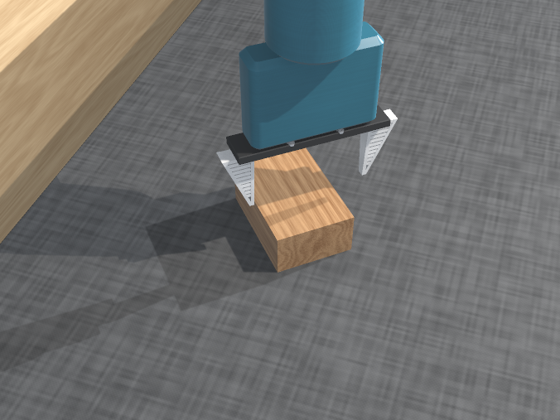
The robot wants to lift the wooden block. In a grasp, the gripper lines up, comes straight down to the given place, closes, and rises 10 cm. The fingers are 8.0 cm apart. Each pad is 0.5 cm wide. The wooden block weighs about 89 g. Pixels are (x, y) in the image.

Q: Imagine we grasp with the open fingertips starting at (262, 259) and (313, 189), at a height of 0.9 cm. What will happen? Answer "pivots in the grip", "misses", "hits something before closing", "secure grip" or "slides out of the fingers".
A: hits something before closing
